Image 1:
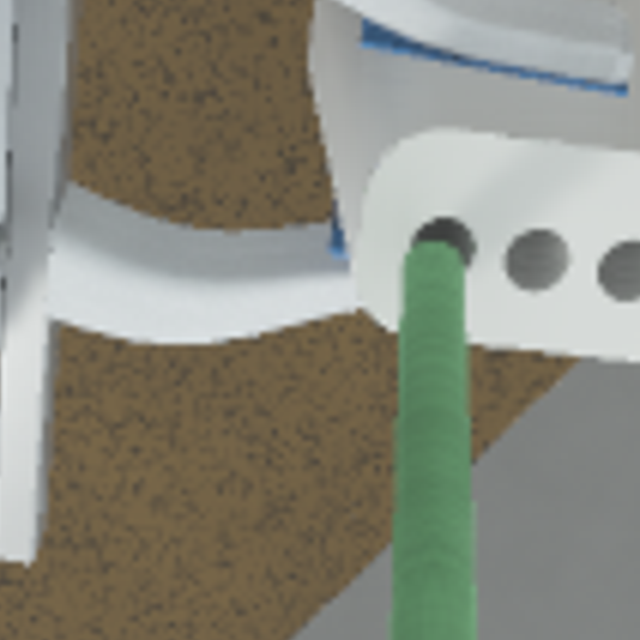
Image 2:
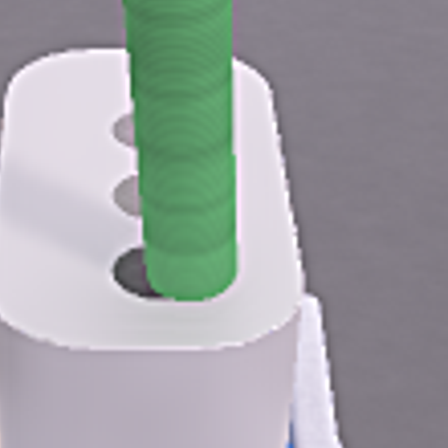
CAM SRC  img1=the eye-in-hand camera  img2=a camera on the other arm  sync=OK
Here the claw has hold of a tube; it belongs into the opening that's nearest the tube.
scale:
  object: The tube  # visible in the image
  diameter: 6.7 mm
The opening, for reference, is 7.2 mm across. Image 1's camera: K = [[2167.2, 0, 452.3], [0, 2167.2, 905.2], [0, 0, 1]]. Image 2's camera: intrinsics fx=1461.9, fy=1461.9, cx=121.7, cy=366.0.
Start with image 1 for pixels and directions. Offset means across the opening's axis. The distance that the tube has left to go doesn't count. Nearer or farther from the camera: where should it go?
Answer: nearer
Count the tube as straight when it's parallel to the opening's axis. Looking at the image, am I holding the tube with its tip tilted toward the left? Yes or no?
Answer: No
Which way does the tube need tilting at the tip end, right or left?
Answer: Left
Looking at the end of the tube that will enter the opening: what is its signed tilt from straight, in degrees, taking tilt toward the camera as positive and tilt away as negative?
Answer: -8°
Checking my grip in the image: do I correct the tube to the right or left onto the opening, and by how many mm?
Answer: Right, 1.6 mm
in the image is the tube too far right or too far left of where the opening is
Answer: too far left
